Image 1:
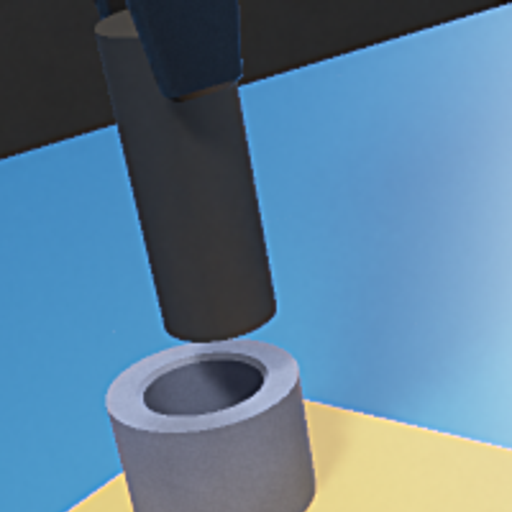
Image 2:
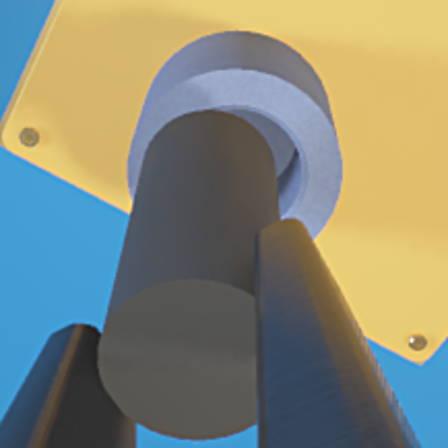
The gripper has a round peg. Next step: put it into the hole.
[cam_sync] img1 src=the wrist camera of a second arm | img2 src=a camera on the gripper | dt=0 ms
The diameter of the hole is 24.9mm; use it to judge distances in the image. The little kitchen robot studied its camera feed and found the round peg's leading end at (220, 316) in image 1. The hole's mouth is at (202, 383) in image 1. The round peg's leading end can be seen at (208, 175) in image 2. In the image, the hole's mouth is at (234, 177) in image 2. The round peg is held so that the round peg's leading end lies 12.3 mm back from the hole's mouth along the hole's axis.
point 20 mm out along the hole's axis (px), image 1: (183, 290)
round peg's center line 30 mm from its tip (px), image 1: (189, 167)
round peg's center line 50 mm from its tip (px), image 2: (197, 335)
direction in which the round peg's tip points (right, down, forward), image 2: [0.04, -0.54, 0.84]
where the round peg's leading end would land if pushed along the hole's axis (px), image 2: (211, 149)
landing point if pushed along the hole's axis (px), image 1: (231, 371)
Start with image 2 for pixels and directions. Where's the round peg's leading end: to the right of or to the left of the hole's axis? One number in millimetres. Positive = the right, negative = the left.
-4
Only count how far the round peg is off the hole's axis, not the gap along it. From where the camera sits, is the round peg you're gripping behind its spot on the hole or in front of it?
In front
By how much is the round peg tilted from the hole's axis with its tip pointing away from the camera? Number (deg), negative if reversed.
-1
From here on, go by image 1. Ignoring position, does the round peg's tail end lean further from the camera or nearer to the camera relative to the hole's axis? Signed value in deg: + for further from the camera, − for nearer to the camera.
0
